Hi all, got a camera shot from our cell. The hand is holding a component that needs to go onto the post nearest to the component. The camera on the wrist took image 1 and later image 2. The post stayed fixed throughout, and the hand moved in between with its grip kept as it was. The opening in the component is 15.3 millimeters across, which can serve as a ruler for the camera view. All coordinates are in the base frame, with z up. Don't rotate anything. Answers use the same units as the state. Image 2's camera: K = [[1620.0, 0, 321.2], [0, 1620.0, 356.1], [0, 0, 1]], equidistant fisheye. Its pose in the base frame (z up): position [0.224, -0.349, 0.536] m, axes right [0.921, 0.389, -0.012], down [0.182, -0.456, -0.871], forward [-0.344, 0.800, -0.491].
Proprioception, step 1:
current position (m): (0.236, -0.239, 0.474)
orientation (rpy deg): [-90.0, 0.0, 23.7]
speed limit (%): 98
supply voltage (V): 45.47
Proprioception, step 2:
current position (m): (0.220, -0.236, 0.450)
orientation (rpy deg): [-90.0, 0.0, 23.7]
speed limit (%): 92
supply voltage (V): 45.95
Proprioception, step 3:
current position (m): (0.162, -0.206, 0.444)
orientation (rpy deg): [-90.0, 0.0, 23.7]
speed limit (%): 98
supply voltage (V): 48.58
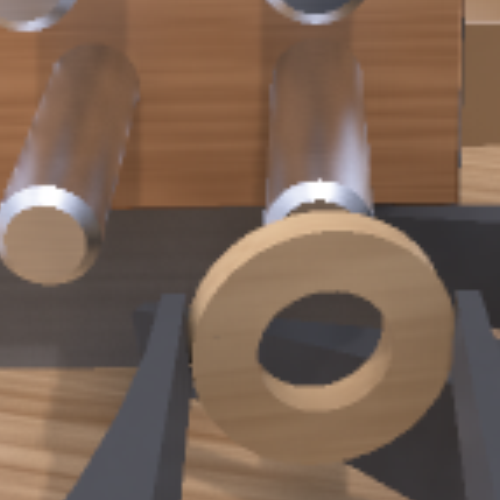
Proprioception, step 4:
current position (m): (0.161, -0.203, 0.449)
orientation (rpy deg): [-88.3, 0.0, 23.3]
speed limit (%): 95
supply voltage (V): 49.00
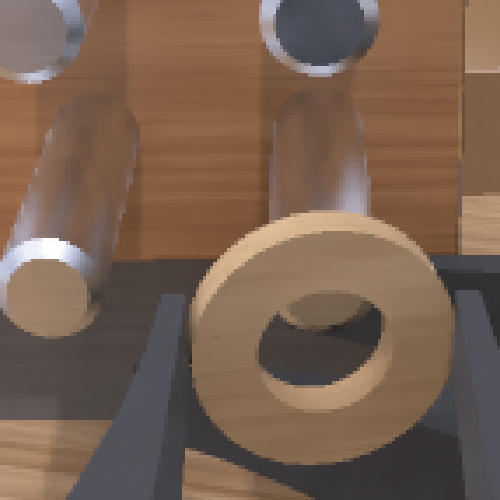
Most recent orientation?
[-88.3, 0.0, 23.3]

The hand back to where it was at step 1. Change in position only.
(0.075, -0.036, 0.025)

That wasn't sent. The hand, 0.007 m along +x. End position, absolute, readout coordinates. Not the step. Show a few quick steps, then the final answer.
Now at (0.161, -0.203, 0.449)
Move by (0.007, 0.000, 0.000)
x: 0.161 + 0.007 = 0.168
y: -0.203 + 0.000 = -0.203
z: 0.449 + 0.000 = 0.449
Final answer: (0.168, -0.203, 0.449)
